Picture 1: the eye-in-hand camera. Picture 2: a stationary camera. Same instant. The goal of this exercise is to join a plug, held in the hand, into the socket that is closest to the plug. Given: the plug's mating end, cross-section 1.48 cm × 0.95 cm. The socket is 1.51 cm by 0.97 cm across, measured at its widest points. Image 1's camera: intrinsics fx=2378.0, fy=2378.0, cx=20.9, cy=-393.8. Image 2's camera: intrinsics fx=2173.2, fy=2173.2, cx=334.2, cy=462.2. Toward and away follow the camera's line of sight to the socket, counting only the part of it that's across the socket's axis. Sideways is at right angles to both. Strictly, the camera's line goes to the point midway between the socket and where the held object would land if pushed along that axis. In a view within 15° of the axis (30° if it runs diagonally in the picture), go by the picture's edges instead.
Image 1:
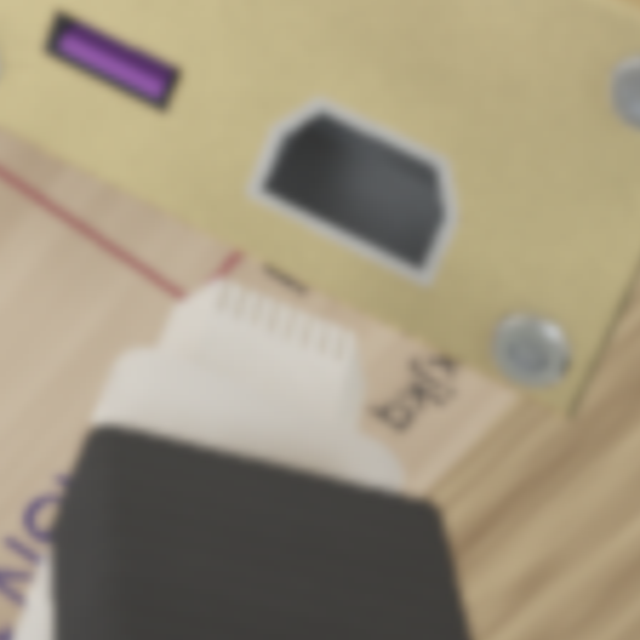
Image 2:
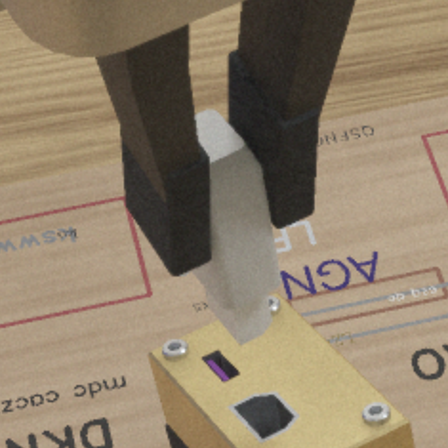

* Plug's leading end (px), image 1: (265, 354)
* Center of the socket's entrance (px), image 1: (359, 184)
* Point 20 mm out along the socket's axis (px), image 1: (295, 300)
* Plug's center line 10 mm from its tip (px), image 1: (243, 439)
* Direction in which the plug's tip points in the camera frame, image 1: [0.24, -0.30, 0.92]
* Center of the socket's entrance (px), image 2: (266, 414)
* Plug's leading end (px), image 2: (242, 318)
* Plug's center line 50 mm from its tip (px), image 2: (208, 147)
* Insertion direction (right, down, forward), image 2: [0.16, 0.75, 0.64]
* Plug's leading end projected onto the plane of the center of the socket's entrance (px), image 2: (266, 414)
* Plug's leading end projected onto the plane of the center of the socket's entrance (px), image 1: (359, 184)
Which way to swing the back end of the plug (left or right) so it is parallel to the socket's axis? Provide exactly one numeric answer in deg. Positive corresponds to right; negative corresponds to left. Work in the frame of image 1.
-9
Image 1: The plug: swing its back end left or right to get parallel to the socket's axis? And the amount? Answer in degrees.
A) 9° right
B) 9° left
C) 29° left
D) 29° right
B
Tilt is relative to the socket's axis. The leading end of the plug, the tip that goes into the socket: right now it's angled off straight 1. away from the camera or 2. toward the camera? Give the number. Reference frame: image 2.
1
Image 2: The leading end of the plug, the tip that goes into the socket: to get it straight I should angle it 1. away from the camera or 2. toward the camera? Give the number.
2
